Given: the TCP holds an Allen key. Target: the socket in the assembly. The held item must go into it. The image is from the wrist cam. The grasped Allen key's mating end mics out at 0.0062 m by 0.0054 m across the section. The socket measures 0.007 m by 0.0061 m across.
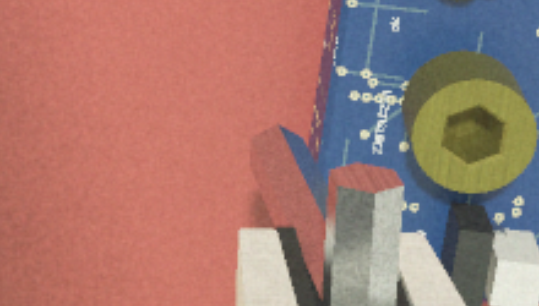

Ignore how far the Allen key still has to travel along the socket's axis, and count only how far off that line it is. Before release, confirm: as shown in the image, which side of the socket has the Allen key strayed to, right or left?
Left
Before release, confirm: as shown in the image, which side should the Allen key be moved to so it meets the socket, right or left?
Right
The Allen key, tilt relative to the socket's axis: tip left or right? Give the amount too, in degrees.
Left, 7 degrees
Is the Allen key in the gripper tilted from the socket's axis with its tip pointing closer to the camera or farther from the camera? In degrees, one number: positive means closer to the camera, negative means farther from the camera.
-1
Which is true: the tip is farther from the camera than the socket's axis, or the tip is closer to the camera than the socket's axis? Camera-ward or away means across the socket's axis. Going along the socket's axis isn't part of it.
Closer
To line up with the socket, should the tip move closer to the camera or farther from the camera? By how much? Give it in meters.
Farther, 0.0097 m
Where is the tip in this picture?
[275, 150]
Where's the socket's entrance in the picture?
[474, 136]
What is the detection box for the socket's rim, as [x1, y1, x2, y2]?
[444, 108, 504, 164]
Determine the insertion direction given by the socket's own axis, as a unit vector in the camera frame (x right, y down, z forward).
[0.08, -0.26, 0.96]
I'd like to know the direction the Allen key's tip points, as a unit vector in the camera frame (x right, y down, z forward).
[-0.03, -0.21, 0.98]
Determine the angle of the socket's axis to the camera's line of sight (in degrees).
26 degrees
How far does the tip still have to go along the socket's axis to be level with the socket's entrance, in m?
0.0123 m
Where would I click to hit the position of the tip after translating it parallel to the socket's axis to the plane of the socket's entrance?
[268, 102]
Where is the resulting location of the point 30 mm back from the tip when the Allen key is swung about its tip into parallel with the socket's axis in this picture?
[296, 297]
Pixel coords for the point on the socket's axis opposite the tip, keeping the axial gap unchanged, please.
[494, 187]
